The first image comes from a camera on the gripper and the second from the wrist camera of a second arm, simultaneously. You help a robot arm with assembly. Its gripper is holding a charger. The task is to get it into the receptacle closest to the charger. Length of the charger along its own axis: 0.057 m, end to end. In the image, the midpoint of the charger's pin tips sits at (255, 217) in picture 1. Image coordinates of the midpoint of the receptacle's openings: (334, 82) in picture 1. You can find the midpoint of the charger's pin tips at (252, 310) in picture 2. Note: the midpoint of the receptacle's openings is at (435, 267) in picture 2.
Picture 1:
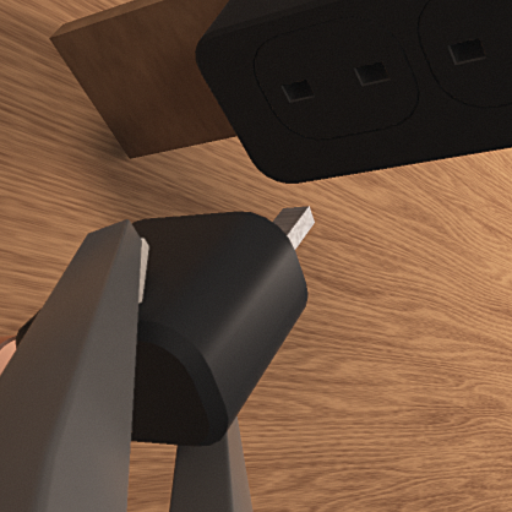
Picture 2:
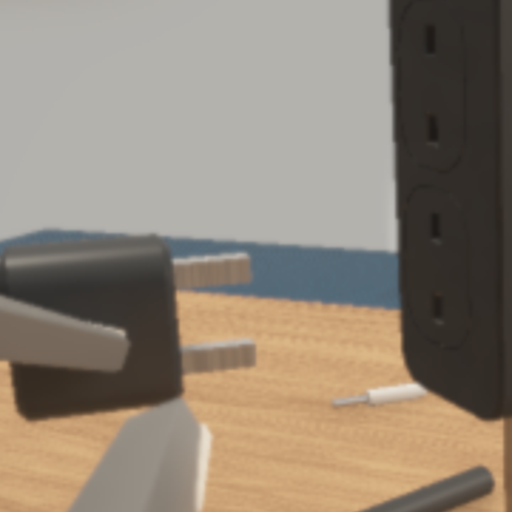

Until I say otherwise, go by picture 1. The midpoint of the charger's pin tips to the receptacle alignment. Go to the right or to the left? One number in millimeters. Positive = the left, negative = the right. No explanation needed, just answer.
-2.5
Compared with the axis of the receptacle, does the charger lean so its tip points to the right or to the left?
Right
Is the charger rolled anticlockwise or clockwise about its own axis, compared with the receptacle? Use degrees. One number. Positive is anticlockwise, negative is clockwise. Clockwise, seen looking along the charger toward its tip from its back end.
-4
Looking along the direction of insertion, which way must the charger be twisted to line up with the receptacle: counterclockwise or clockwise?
counterclockwise
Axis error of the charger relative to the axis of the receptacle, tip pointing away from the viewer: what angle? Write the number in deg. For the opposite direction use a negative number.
8
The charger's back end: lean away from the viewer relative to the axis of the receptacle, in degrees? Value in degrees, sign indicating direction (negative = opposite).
-8
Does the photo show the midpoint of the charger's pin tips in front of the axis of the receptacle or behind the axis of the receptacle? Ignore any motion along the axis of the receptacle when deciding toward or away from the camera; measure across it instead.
Behind
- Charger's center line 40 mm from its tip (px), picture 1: (162, 328)
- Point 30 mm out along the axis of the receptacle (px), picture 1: (299, 153)
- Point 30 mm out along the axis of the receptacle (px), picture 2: (333, 283)
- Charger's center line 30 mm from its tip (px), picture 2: (127, 323)
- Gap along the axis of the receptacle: 52.1 mm
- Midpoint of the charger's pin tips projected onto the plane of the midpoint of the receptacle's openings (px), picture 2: (436, 281)
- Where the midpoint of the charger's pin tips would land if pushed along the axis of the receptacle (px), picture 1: (321, 85)
